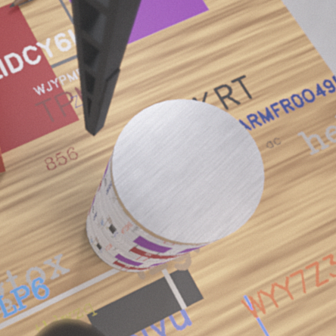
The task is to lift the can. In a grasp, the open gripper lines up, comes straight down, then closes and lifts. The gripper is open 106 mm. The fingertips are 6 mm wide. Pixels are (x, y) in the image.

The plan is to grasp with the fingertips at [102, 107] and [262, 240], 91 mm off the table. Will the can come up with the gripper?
Yes.
